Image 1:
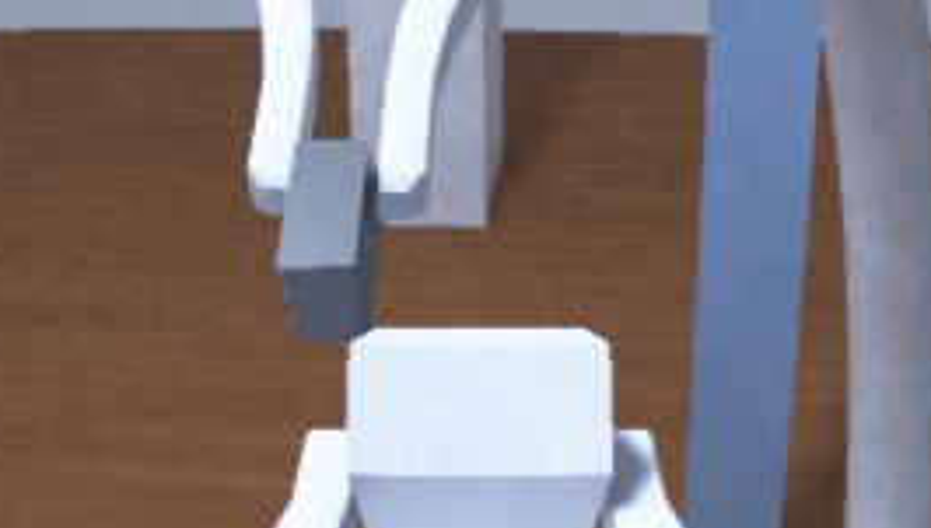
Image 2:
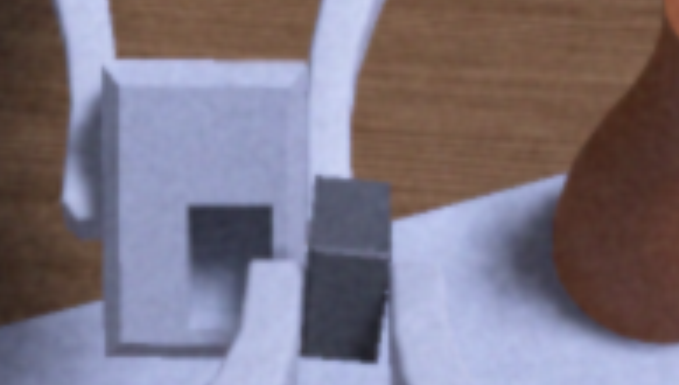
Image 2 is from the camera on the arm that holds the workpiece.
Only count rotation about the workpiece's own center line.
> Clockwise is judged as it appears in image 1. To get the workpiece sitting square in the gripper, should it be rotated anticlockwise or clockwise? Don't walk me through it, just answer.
clockwise
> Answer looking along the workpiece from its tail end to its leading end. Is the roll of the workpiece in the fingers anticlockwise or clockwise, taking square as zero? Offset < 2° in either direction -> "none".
clockwise
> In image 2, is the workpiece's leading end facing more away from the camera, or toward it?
away
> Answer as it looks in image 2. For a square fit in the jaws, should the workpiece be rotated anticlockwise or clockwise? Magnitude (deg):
5° anticlockwise
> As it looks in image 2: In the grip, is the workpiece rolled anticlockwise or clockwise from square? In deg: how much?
5° clockwise
